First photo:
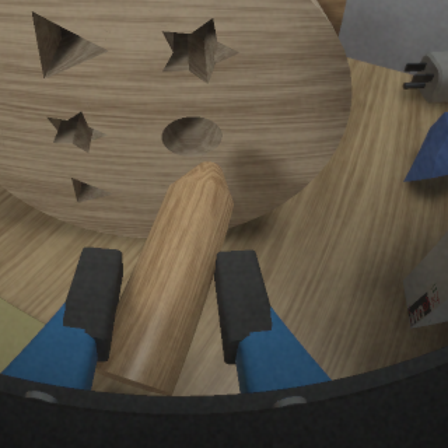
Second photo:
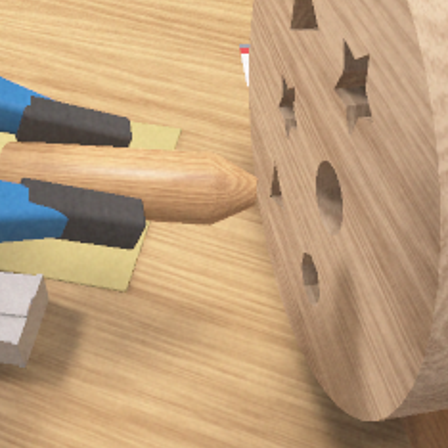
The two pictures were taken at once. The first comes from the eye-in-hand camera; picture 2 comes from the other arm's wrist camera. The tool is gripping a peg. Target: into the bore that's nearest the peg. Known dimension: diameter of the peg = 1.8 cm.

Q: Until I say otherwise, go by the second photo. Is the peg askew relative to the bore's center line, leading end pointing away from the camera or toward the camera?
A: Toward

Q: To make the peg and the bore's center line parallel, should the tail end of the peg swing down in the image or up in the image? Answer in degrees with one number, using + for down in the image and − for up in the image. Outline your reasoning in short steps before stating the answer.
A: Leading end at [256, 191]
50 mm back along its center line: [58, 179]
If it were straight, that would be at [49, 216]
The difference has a component of 37.4 px up in the image
At about 4.09 px/mm, that's 37.4 / 4.09 = 9.1 mm
Its tail end leans asin(9.1 / 50) = 10° that way, so its leading end points down in the image
Final answer: +10

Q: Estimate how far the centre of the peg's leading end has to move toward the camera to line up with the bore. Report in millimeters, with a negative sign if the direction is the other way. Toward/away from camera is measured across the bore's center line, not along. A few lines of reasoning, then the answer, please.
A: The second photo: leading end at [256, 191], bore at [328, 198]
The first photo: leading end at [210, 169], bore at [192, 137]
Let g be the gap along the axis, d the offset away from the second photo's camera, and s the offset downward in the second photo
s ≈ -3.8 mm
In the second photo it looks 17.1 mm out along the axis: 0.94 g + 0.33 d = 17.1
In the first photo it looks 4.8 mm across the axis (right is positive): -0.73 d + 0.69 s = 4.8
Solving: g = 21.8 mm, d = -10.2 mm
Final answer: -10.2
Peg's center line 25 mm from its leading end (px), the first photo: [184, 243]
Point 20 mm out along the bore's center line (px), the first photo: [193, 184]
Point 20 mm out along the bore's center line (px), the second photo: [255, 206]
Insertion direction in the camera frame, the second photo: [0.98, -0.11, 0.14]
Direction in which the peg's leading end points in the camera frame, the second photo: [0.99, 0.06, -0.10]
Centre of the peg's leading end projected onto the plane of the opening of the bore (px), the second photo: [340, 182]
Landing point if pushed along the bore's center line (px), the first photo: [206, 116]

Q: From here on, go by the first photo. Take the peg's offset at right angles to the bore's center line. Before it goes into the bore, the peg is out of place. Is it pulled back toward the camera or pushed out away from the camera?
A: Pulled back

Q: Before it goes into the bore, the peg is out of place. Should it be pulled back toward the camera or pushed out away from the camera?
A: Pushed out
